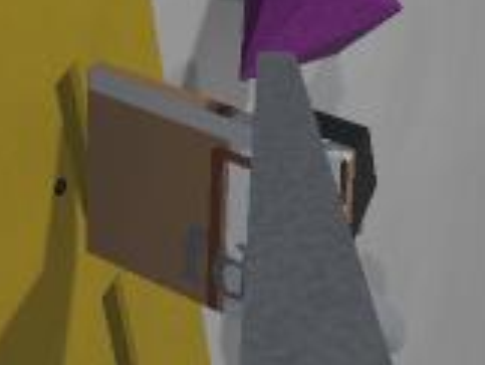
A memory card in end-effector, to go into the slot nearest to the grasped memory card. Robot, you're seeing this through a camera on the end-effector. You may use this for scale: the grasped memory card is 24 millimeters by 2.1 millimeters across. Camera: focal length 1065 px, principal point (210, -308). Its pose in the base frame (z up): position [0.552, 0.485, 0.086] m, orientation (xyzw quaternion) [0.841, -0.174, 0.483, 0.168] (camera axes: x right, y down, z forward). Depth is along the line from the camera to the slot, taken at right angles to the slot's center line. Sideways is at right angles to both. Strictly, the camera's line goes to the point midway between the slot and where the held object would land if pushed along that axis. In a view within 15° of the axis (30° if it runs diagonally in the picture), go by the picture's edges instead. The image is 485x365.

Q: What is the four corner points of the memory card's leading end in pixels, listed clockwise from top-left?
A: (86, 67), (97, 59), (95, 240), (85, 251)
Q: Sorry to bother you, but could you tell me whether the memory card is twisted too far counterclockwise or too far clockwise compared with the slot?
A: Clockwise
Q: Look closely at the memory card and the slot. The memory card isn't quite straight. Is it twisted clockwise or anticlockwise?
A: clockwise
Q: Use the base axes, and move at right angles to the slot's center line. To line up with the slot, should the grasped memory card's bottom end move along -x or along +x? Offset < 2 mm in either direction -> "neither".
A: neither
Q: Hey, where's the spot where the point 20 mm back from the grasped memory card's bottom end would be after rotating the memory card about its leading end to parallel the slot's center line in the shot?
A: (241, 216)
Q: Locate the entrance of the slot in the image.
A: (83, 154)
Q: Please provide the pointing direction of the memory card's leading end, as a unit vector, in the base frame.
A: [0.00, 0.01, -1.00]
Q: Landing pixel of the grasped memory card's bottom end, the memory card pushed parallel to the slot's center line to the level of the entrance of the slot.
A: (74, 150)
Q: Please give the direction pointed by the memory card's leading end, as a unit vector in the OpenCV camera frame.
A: [-0.87, -0.13, 0.47]
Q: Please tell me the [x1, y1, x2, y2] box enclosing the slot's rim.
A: [59, 68, 104, 236]
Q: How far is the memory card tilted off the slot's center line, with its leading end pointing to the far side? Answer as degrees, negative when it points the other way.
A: -1
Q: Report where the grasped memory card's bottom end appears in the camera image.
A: (91, 156)
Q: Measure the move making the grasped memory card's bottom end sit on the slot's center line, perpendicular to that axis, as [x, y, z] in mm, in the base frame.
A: [1.1, -2.0, 0.0]
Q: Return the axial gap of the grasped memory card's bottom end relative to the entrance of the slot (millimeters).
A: 2 mm
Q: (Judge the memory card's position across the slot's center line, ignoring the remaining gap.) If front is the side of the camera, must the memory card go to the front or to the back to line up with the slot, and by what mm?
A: To the back, 2 mm.
